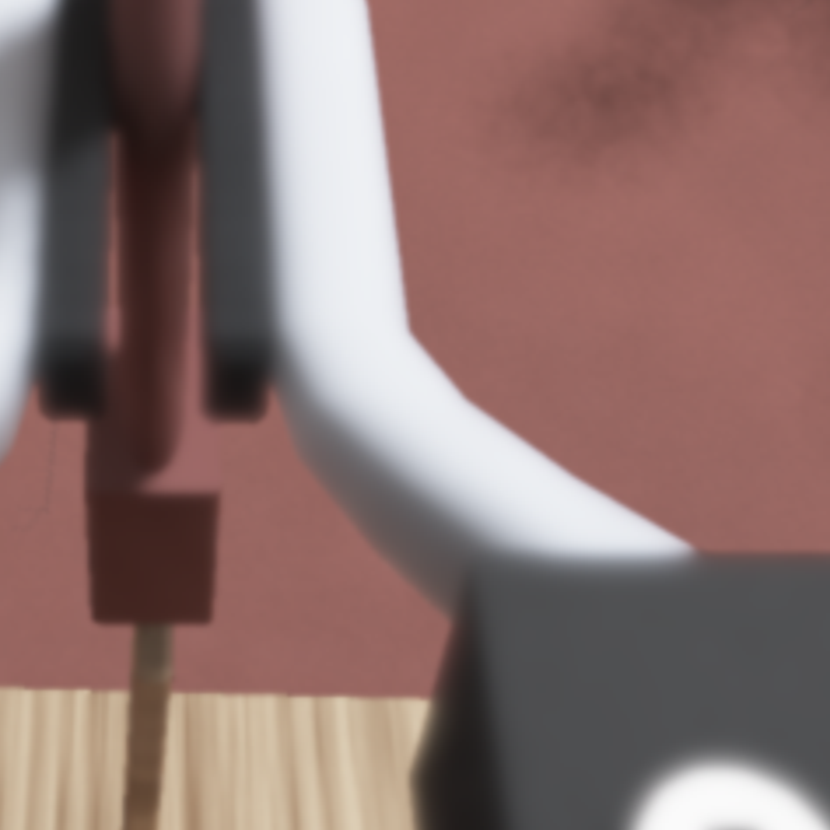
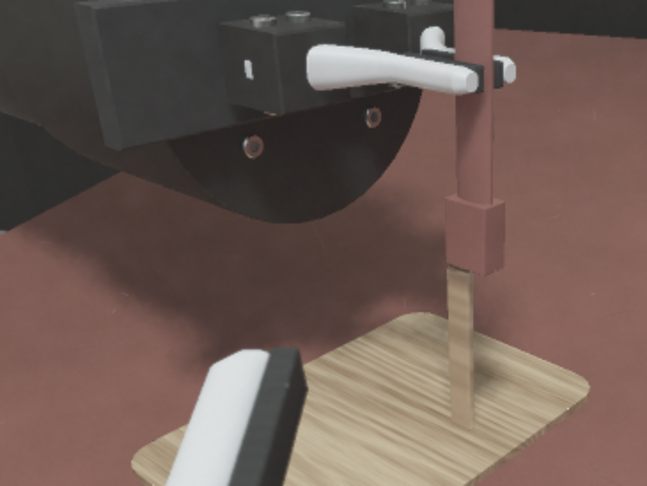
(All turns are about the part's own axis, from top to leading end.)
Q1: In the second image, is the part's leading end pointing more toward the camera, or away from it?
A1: away
